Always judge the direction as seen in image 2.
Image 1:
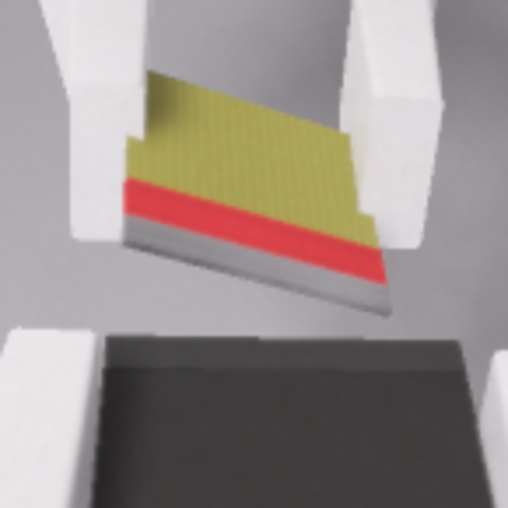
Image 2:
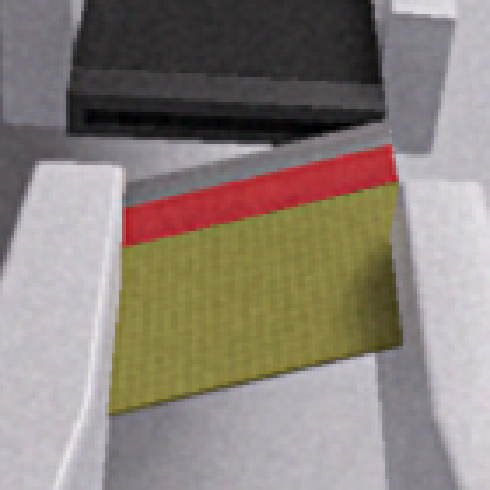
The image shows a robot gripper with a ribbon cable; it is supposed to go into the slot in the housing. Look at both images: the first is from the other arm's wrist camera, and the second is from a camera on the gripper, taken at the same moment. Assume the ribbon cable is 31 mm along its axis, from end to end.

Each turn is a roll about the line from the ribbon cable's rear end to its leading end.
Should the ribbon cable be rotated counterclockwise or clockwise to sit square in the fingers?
Clockwise

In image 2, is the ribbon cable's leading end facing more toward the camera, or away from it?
Away

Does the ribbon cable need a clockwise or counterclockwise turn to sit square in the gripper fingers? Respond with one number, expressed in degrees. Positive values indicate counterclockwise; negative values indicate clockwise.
-19
